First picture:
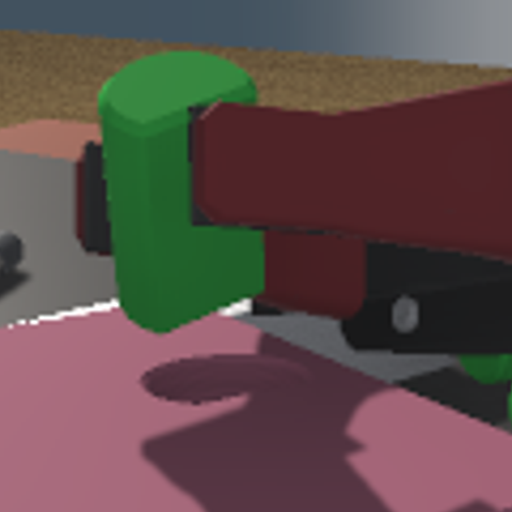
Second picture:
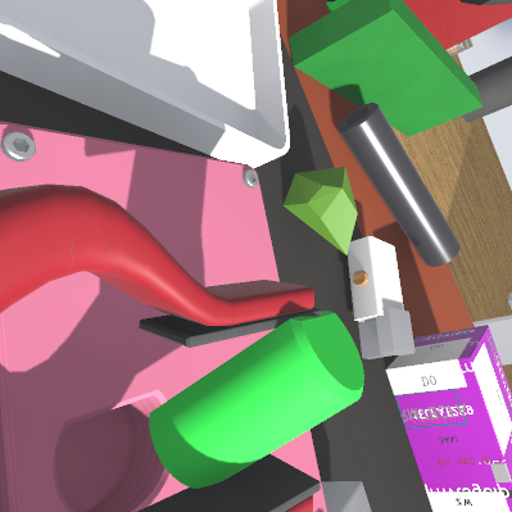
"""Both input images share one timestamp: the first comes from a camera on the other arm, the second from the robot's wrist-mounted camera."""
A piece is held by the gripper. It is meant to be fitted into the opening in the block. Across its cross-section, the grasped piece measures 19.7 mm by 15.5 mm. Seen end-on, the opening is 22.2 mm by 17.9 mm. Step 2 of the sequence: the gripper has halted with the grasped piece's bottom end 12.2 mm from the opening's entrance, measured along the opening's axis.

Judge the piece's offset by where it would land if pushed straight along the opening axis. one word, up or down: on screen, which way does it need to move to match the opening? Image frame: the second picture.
down
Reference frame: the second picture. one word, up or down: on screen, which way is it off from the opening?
up
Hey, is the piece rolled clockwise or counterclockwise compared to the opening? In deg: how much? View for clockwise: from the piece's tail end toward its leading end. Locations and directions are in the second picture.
counterclockwise, 1°
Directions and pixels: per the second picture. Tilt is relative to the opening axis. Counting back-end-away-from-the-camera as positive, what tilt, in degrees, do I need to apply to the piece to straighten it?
-7 degrees
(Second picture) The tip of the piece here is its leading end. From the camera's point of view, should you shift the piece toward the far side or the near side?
The near side
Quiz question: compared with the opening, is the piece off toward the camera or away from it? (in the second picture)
Away from it
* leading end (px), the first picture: (191, 298)
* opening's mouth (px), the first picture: (226, 378)
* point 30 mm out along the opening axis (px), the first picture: (220, 161)
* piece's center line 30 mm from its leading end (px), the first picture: (178, 104)
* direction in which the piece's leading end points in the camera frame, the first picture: [0.05, 0.74, 0.67]
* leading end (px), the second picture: (188, 433)
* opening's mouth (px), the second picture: (122, 447)
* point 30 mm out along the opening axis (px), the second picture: (240, 438)
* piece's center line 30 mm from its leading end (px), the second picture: (321, 347)
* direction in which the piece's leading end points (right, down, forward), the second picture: [-0.80, 0.57, 0.21]
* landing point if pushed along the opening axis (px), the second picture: (146, 436)
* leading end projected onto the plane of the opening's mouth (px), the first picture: (194, 385)
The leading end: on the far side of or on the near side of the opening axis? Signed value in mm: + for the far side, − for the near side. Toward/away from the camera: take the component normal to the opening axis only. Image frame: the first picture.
-3
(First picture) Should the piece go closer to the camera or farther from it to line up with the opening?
Farther
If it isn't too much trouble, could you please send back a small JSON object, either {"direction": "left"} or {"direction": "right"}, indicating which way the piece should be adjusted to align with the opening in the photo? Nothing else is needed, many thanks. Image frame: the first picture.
{"direction": "right"}
